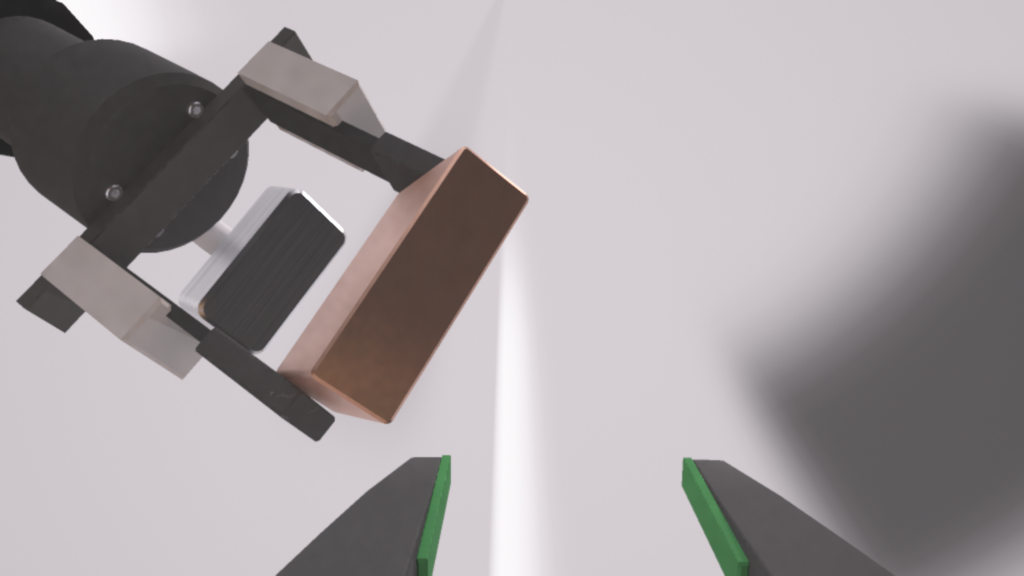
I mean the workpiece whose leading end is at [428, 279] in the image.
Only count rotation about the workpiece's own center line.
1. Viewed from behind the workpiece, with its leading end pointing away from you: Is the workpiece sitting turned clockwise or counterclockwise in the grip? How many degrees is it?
Clockwise, 5°

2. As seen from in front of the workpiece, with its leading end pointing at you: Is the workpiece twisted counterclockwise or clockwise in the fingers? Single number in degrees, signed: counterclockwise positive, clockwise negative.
+5

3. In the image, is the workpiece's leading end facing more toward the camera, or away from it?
Toward

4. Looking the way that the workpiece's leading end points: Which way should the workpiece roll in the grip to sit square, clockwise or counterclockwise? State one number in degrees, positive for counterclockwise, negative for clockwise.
+5

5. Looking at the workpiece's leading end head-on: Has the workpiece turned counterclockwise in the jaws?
Yes
